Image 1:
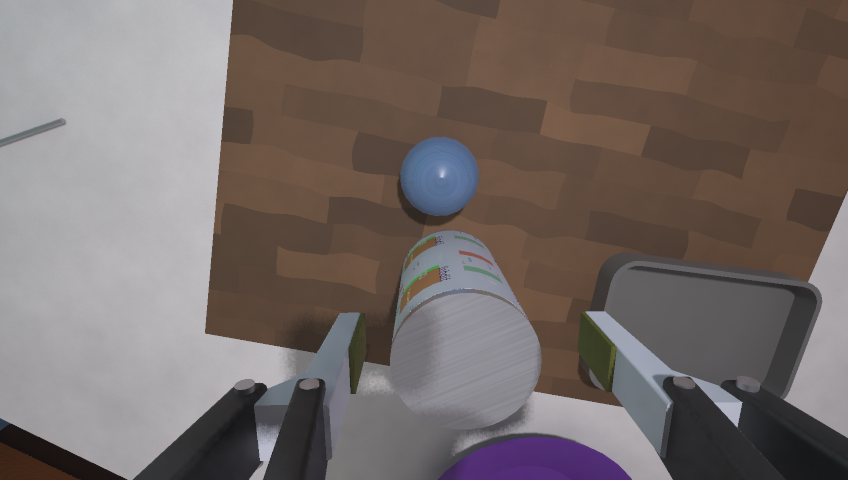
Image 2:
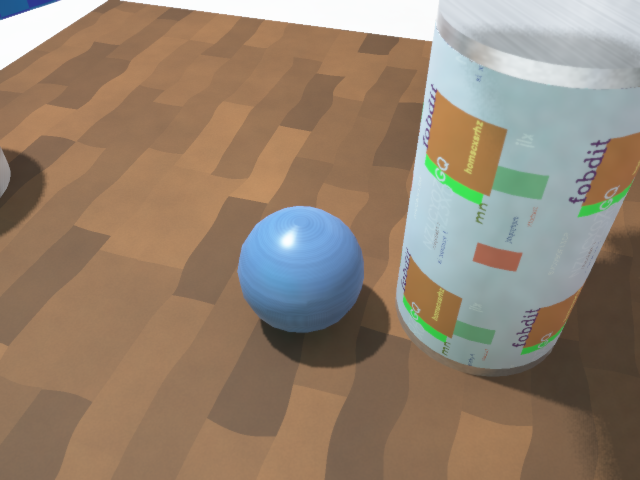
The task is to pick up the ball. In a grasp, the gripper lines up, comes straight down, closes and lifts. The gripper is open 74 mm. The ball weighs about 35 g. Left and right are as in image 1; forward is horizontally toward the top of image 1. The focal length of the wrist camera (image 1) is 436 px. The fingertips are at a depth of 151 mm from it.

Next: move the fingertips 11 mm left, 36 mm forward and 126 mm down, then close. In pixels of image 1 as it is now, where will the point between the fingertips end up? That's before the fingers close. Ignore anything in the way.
(433, 184)

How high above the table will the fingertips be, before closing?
28 mm

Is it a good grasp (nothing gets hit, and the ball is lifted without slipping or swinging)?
Yes

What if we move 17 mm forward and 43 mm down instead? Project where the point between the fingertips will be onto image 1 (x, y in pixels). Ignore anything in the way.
(462, 252)

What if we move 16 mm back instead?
(471, 373)

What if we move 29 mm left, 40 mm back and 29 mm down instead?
(396, 387)

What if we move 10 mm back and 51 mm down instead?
(459, 304)

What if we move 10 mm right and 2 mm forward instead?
(500, 327)

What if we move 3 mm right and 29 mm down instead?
(471, 300)

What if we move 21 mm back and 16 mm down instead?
(466, 364)
